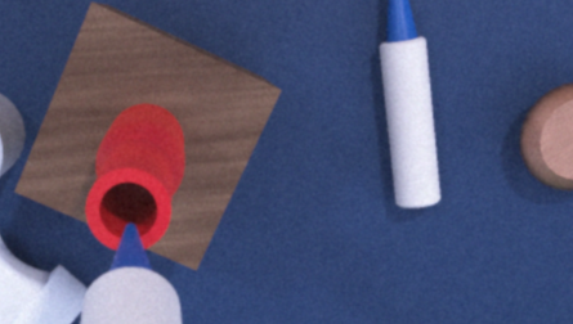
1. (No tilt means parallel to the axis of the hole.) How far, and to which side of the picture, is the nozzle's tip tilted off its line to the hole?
3° to the left
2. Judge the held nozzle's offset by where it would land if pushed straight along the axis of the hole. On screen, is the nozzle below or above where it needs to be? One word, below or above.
below
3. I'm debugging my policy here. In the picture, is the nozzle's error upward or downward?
Downward
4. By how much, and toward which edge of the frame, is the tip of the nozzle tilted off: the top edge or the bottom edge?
12° toward the top edge
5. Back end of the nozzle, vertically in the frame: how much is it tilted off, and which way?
12°, down
